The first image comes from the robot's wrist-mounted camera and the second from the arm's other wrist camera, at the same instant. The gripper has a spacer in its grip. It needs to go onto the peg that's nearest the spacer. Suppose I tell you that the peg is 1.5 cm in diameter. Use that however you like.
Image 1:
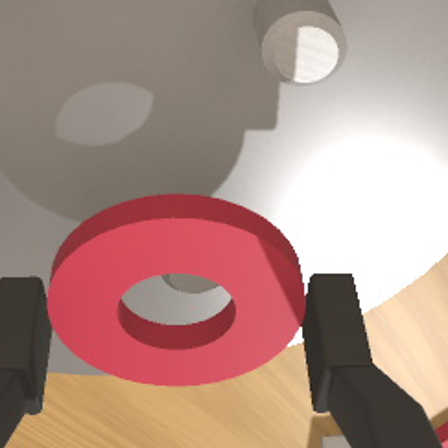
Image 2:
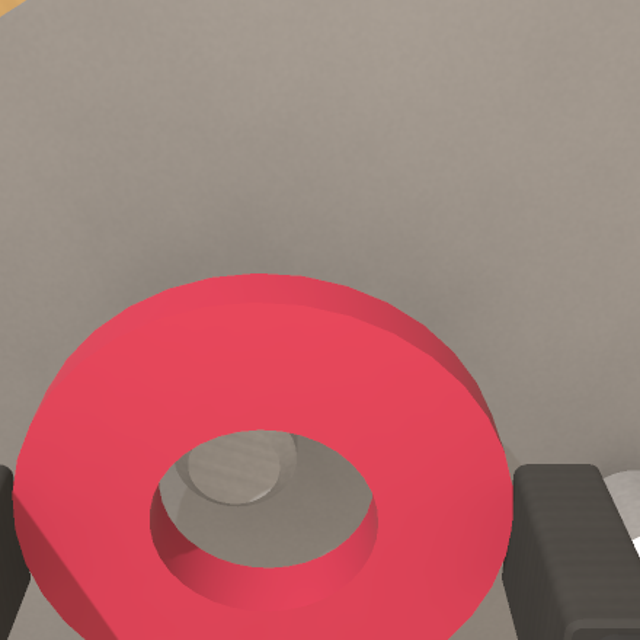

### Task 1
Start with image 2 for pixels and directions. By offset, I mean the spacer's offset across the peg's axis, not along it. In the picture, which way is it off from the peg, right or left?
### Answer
right
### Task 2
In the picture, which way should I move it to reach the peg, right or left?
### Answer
left
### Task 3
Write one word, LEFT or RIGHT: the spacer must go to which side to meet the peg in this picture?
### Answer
LEFT
